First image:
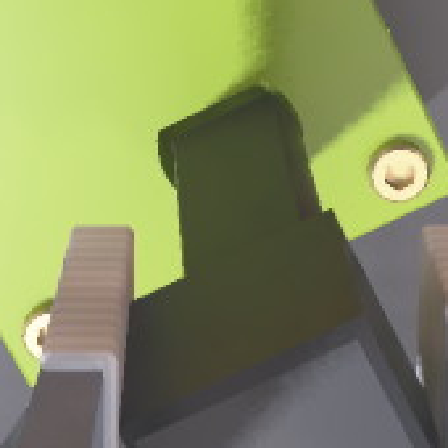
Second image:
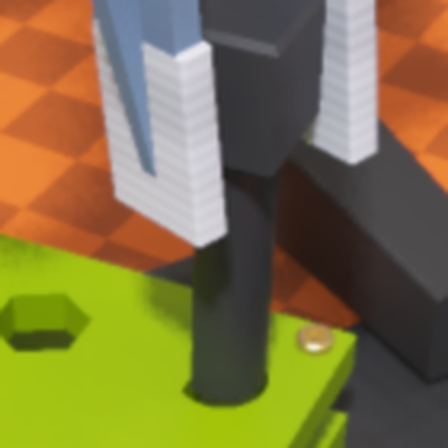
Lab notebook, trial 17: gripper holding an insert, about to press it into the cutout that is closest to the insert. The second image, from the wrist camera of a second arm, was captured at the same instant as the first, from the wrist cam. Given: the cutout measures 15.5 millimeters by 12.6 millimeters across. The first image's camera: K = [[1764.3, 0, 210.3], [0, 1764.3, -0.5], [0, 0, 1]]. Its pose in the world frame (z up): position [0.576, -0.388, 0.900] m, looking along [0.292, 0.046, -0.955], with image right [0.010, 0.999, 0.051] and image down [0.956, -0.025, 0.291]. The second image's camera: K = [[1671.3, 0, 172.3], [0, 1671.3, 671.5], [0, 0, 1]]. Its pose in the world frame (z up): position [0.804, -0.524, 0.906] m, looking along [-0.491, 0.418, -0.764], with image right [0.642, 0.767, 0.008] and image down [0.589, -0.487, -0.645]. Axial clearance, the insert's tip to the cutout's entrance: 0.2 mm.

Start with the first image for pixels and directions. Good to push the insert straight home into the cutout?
Yes. It's lined up and straight, so push it straight in.
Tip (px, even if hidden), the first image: (237, 144)
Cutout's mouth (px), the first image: (230, 143)
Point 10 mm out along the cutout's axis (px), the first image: (236, 180)
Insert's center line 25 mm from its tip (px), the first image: (254, 244)
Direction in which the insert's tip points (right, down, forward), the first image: [-0.05, -0.29, 0.96]
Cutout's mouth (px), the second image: (222, 377)
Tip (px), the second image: (225, 375)
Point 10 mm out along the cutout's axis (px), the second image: (224, 329)
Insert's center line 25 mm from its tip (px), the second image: (230, 248)
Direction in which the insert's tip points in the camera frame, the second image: [-0.01, 0.64, 0.76]
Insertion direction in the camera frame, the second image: [-0.01, 0.64, 0.76]
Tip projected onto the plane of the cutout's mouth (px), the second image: (225, 375)
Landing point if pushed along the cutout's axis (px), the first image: (237, 143)
